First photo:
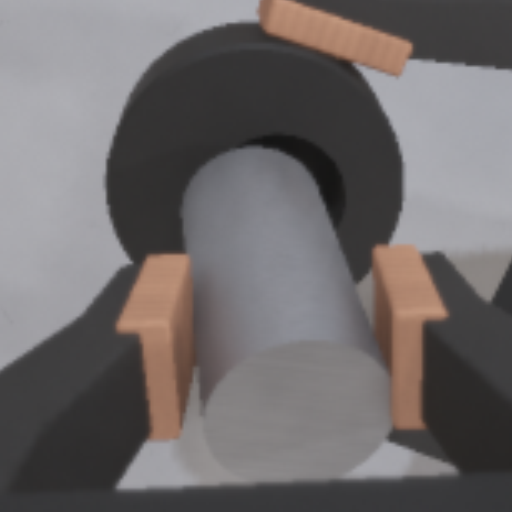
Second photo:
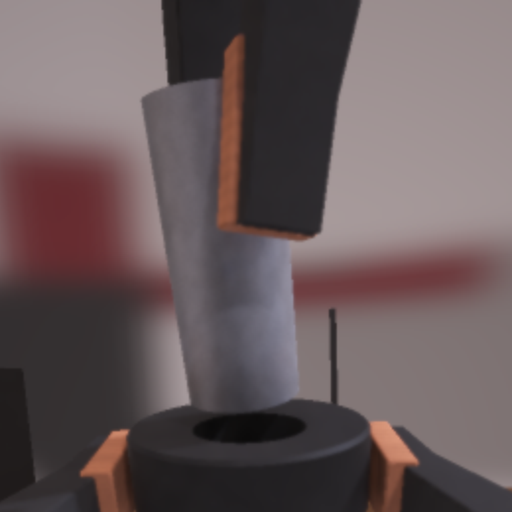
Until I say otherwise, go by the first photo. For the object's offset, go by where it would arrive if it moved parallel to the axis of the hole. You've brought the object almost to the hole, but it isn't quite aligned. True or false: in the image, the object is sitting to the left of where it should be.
True

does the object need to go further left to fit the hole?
no

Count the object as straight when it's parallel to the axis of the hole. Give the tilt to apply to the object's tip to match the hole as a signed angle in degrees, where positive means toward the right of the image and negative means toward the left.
+4°

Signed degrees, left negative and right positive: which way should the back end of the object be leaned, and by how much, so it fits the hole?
-4°

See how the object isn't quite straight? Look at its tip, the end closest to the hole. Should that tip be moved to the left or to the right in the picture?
Right

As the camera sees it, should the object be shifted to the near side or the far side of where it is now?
the far side

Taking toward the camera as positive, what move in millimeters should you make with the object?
-1.1 mm

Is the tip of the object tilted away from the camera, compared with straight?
No

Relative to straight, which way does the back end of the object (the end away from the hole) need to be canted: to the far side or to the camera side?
Camera side
